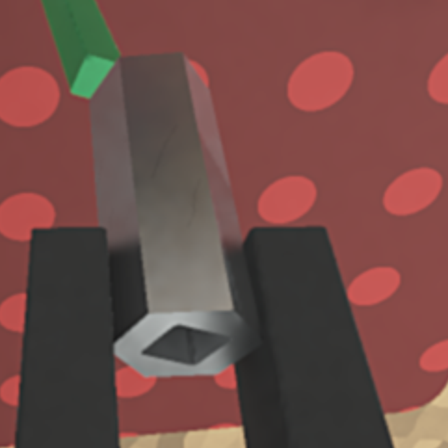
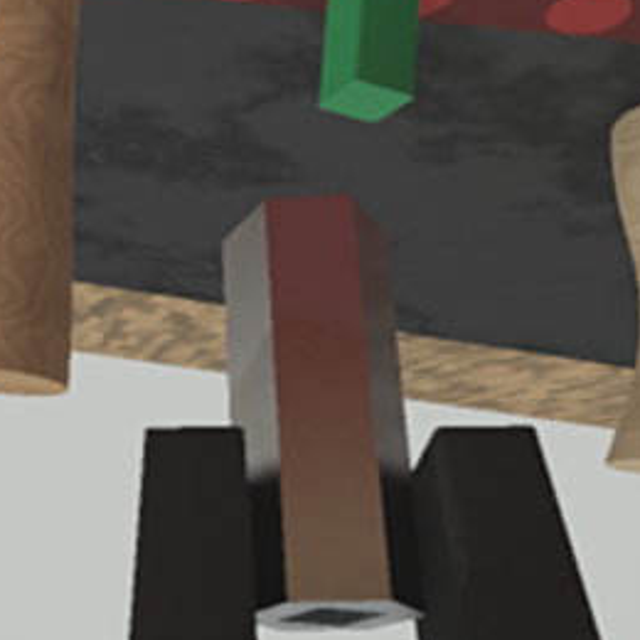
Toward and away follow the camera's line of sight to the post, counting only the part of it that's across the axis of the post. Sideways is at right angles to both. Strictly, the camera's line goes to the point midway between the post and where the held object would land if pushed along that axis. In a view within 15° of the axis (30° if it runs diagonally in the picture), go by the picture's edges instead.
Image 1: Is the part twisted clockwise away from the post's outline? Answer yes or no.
Yes
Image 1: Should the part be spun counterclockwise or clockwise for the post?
Counterclockwise
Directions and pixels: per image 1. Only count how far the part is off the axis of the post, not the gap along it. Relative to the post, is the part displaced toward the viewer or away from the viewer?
Toward the viewer
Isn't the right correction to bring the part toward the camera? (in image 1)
No
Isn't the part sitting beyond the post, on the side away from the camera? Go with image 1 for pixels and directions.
No
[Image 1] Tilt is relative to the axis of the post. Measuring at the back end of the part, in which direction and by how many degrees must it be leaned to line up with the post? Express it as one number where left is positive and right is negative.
-12°
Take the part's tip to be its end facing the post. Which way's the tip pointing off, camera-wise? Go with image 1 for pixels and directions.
Toward the camera.
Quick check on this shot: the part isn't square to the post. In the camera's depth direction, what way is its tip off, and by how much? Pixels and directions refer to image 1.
Toward the camera, 10°
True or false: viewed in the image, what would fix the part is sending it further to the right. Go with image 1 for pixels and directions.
False
